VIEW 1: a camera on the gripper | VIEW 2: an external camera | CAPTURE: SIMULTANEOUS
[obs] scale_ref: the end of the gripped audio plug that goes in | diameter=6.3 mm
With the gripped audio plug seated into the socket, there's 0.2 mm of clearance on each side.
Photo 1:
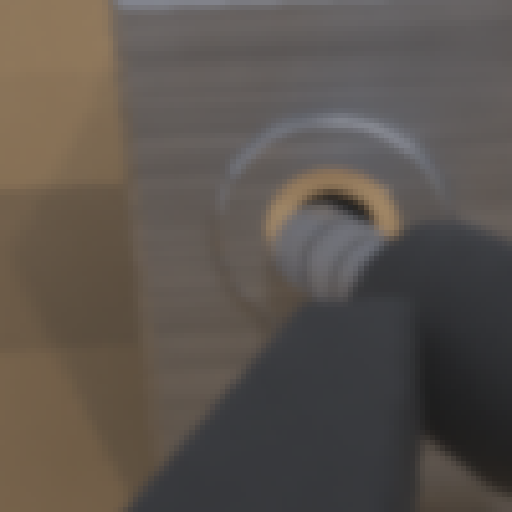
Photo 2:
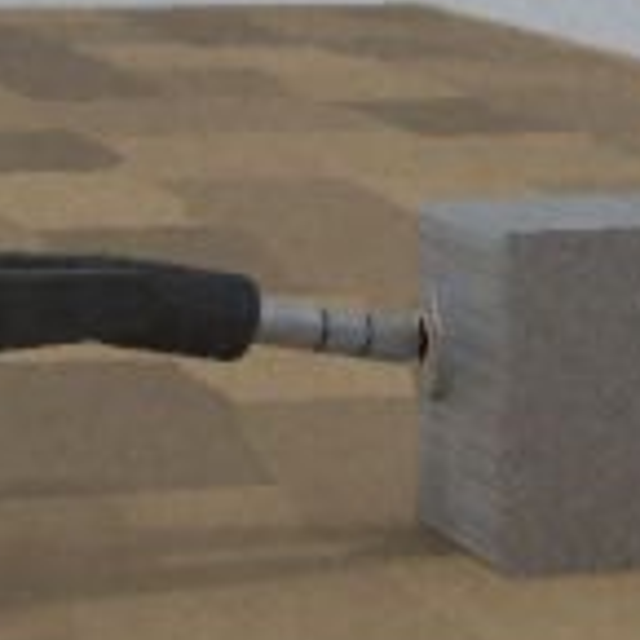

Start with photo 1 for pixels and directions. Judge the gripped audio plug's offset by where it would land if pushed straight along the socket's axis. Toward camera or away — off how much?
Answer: 0.9 mm away from the camera.

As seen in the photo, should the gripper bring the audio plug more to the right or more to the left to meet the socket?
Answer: It should bring it more to the right.

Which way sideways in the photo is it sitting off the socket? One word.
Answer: left

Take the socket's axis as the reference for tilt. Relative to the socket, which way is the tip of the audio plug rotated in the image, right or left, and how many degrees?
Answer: Left, 17 degrees

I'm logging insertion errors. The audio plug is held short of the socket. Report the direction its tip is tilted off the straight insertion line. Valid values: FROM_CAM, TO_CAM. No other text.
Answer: FROM_CAM
